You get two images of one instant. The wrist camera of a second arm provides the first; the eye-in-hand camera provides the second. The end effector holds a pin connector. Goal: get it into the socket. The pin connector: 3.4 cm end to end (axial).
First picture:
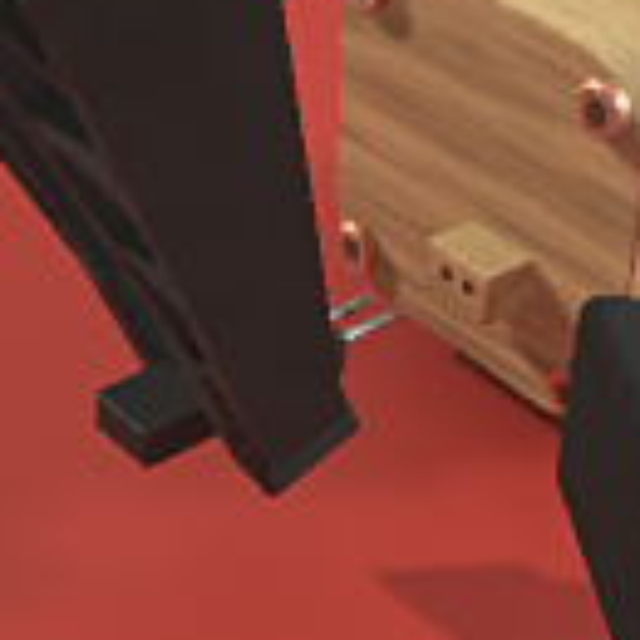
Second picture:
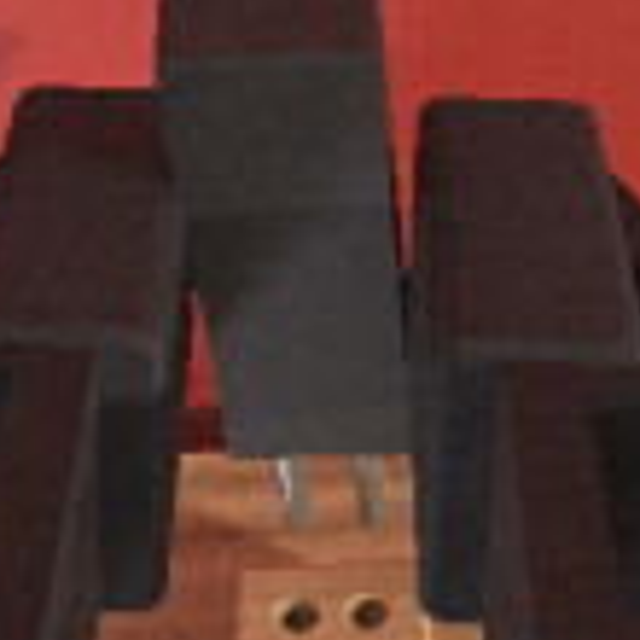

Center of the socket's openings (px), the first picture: [456, 283]
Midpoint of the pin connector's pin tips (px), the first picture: [382, 306]
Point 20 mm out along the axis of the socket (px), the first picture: [311, 345]
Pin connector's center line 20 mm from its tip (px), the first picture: [235, 376]
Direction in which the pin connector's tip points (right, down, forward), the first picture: [0.81, -0.40, 0.43]
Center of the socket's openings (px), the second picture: [332, 613]
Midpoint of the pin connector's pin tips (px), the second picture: [337, 517]
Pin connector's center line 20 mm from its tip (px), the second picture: [300, 257]
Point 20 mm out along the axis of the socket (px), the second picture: [322, 386]
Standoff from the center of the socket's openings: 10.2 mm
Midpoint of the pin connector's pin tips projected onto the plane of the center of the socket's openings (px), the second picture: [341, 624]
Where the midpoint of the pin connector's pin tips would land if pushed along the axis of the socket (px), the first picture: [454, 276]
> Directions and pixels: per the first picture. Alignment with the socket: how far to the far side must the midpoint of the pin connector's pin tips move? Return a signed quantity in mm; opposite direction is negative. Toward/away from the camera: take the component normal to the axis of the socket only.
0.1
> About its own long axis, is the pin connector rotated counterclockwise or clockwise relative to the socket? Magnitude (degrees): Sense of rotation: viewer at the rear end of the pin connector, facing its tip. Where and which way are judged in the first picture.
3.8° clockwise
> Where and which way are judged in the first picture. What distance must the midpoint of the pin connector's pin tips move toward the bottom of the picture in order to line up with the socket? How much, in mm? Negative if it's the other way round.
0.8
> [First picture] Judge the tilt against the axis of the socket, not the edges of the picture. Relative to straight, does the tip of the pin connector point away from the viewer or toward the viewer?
away
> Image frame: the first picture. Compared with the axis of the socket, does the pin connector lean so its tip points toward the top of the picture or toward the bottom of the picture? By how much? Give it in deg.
1.9° up
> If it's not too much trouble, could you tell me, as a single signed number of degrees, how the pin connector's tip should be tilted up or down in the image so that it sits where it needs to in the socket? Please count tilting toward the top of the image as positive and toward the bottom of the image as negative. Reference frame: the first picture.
-1.9°
